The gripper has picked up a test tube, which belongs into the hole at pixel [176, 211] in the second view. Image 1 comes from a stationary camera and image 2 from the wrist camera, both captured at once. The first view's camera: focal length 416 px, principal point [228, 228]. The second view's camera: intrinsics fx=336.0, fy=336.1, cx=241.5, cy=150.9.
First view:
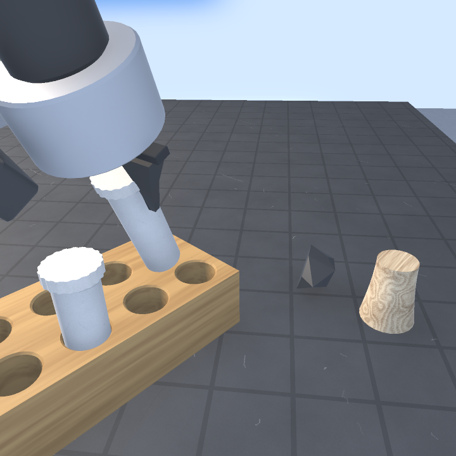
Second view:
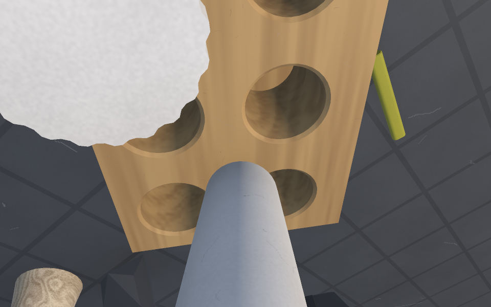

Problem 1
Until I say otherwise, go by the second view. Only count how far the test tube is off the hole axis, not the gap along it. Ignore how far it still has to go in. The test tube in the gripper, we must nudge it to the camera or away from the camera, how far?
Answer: Away from the camera, 10.7 mm.
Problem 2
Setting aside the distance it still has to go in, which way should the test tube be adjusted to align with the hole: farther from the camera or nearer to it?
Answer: Farther
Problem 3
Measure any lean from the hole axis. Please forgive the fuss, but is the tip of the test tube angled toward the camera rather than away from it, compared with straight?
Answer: No
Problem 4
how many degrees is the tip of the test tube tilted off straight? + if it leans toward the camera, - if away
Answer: -21°
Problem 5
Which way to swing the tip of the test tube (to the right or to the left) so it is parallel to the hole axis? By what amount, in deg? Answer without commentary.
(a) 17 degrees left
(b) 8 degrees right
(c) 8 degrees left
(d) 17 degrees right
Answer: c
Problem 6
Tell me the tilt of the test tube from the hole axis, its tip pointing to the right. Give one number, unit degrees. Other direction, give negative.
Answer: 8
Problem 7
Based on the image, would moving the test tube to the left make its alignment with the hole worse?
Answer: No
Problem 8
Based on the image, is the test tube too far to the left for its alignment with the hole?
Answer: No
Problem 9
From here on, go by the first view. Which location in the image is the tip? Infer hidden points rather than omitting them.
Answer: [162, 257]
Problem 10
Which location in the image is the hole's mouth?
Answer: [195, 271]
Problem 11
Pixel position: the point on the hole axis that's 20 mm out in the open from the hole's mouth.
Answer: [194, 249]
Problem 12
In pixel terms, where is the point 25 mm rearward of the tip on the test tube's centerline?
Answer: [152, 238]
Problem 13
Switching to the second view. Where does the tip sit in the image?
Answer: [241, 194]
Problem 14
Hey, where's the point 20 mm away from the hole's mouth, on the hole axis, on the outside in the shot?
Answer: [176, 250]
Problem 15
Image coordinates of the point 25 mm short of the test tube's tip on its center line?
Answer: [241, 224]
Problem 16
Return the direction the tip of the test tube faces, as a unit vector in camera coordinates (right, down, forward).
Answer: [0.00, -0.29, 0.96]
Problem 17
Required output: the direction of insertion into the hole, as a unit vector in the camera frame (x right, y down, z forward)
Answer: [-0.15, -0.60, 0.78]
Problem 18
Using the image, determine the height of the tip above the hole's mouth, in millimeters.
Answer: 5.2
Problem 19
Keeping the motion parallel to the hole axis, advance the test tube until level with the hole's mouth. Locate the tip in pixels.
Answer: [239, 185]
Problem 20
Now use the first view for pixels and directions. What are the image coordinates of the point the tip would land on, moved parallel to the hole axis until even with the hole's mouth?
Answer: [163, 263]
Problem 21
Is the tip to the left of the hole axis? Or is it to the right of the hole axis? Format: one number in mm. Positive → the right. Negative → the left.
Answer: -24.6
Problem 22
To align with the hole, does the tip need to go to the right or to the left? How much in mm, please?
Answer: 24.6 mm right
